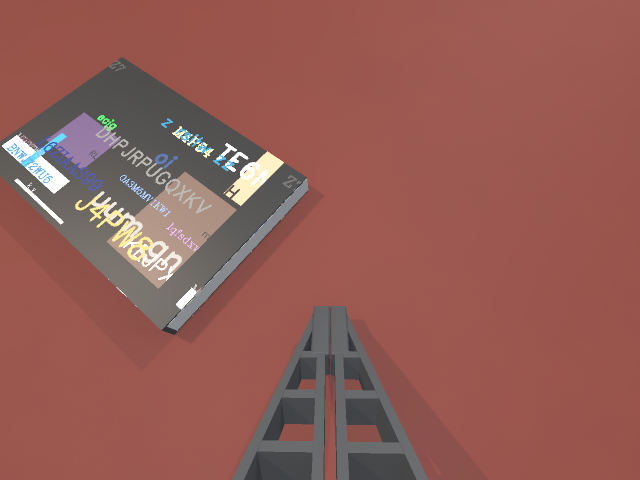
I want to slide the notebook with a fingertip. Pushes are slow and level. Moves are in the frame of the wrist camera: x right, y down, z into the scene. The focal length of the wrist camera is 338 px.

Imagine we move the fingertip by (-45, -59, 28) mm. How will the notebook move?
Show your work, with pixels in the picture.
The push goes from (329, 316) to (235, 180).
In the picture, it goes mostly up.
The center of mass is at (143, 173).
The push's line passes right of the center of mass.
Pushing up, right of the center of mass, turns it counterclockwise.
Answer: It slides, and turns counterclockwise by about 10° (seen from above).
